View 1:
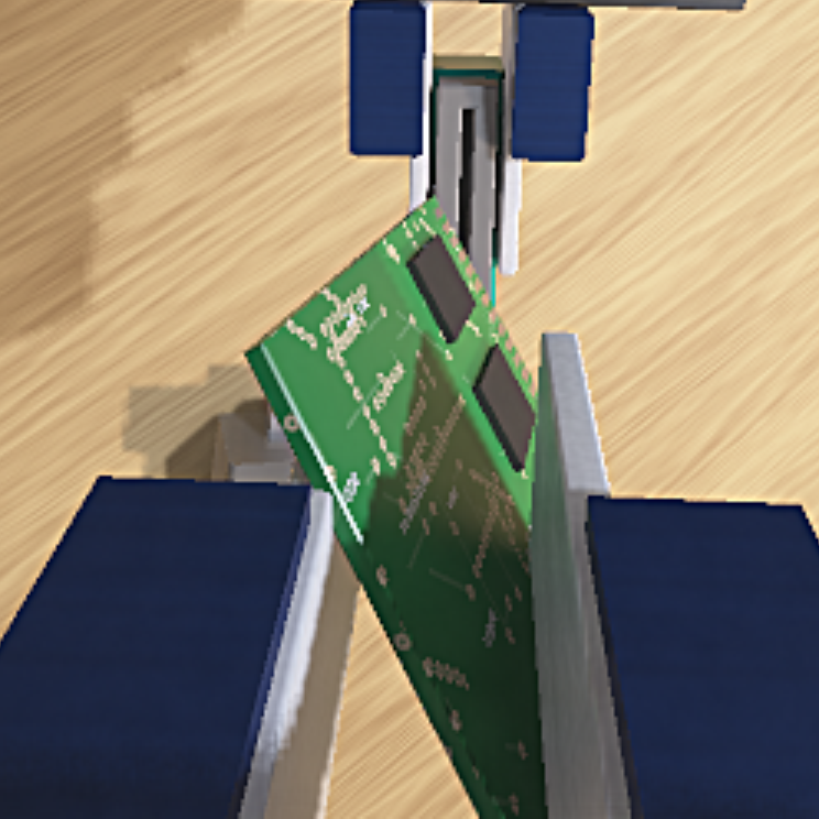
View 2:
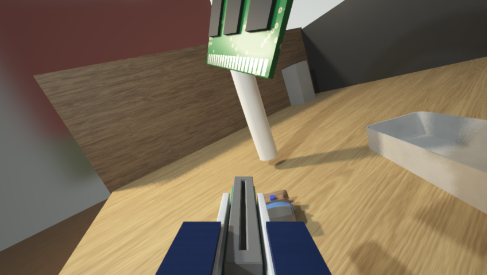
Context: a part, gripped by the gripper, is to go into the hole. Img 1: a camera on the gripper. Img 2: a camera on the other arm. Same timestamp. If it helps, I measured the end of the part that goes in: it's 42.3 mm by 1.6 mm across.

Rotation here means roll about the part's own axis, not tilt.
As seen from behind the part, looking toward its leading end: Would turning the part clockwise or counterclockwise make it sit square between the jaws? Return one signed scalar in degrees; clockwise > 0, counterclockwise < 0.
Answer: 31

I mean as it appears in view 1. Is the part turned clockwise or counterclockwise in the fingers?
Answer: counterclockwise
